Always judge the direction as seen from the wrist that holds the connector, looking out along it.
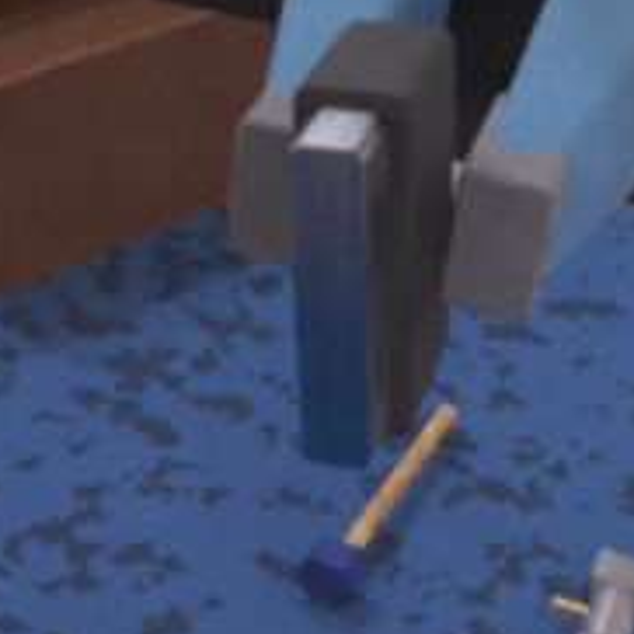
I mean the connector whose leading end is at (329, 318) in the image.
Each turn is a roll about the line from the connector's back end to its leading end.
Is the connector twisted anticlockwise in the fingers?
no

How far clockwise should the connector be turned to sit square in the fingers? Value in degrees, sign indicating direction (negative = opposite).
-8
